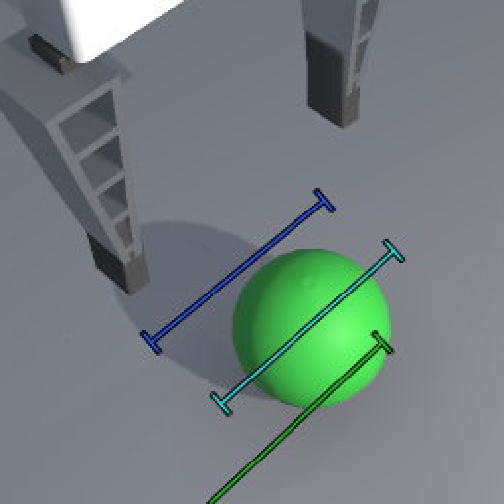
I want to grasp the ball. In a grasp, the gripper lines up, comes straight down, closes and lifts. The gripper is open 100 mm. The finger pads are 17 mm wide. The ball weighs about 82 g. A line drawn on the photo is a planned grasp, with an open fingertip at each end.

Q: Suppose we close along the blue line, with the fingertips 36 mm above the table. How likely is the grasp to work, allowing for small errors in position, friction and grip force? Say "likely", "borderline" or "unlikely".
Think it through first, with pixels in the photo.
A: Open fingertips: [151, 342] and [324, 200]
Way in: clear.
The fingers overlap it by 4 mm from their tips.
They meet a corner or a slope.
That's too steep for friction to hold.
Answer: unlikely
